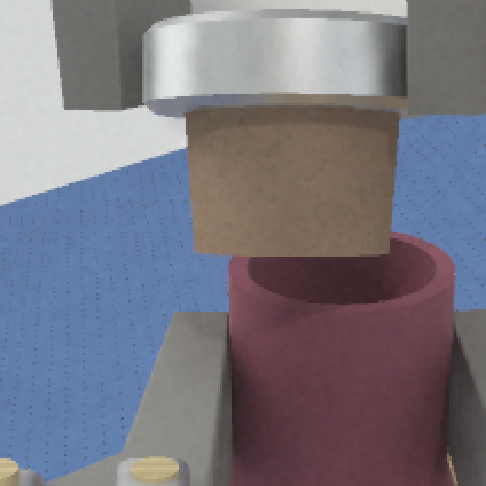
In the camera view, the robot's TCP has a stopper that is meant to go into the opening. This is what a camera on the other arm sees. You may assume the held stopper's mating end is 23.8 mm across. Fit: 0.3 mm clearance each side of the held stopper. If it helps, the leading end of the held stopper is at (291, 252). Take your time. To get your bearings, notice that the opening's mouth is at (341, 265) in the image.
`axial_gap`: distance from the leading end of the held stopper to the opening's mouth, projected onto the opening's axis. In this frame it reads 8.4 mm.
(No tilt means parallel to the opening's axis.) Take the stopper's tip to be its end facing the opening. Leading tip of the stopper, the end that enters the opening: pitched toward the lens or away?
Toward the lens
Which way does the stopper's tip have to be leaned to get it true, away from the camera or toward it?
Away
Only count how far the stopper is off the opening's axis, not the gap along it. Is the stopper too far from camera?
No
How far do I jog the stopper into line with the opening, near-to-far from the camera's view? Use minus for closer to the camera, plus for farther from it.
+16.6 mm
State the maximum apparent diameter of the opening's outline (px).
190 px
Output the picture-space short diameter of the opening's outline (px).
72 px
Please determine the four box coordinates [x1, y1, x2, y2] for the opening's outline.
[247, 232, 436, 304]
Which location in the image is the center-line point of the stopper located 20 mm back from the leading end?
(292, 74)
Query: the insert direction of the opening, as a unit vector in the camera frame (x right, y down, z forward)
[0.00, 0.92, 0.40]
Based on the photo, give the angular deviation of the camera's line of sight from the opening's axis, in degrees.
68 degrees
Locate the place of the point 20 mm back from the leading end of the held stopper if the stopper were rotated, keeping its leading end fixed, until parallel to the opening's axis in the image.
(290, 79)
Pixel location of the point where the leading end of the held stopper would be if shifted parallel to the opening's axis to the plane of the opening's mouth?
(292, 319)
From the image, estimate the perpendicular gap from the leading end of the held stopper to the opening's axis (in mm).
17.7 mm
